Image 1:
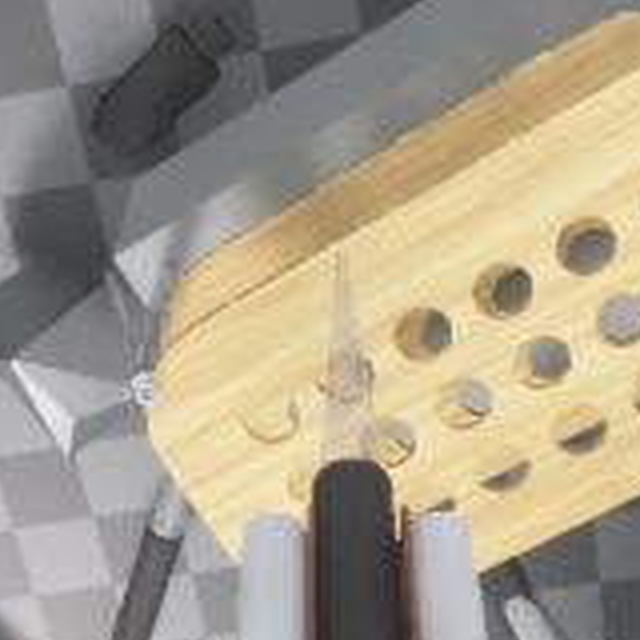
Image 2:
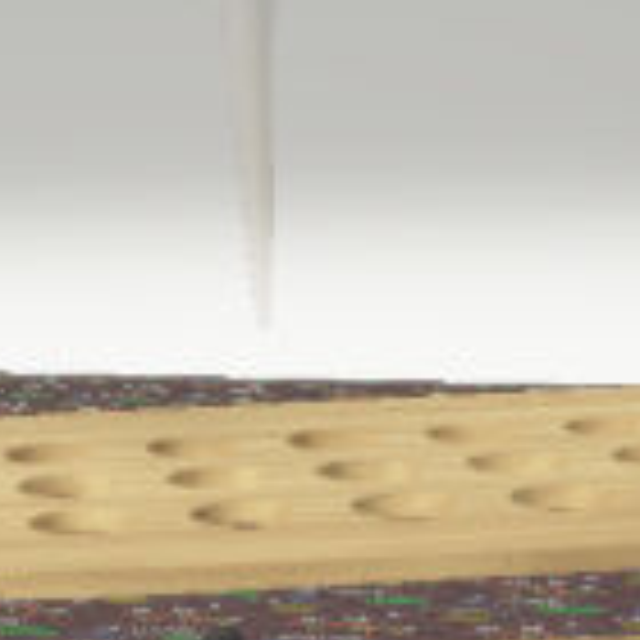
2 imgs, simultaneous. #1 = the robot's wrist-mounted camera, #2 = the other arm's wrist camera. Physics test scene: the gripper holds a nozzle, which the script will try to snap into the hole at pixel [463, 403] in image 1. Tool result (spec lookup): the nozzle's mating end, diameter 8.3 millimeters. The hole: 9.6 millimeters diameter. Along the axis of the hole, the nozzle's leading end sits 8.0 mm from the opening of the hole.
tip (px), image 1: (342,256)
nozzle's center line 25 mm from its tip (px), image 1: (346,355)
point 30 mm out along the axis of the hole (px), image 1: (484,497)
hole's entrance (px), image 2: (367,470)
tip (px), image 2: (264,327)
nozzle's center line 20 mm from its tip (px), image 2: (253,137)
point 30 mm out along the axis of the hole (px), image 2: (378,132)
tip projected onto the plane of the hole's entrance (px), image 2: (263,403)
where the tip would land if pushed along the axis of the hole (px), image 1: (340,237)
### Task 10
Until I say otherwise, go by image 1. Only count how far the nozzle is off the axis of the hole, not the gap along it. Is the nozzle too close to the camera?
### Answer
Yes.
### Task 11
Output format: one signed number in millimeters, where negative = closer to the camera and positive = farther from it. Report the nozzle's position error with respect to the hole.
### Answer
-31.5
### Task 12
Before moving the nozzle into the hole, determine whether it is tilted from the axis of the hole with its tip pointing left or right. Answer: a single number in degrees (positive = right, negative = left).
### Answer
2
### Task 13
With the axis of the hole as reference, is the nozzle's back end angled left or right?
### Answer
left
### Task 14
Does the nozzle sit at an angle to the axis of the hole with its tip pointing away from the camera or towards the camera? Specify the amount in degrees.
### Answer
10° towards
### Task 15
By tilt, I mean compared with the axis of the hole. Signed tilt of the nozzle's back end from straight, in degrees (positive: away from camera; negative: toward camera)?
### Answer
+10°
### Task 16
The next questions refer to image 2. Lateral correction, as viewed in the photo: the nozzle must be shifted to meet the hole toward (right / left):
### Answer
Right
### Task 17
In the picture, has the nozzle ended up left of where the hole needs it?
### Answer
Yes
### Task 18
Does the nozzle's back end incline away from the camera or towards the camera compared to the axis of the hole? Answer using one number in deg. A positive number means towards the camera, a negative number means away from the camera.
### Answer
10
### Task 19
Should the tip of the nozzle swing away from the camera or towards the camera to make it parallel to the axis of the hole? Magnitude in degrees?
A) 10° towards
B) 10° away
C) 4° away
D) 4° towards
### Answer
A
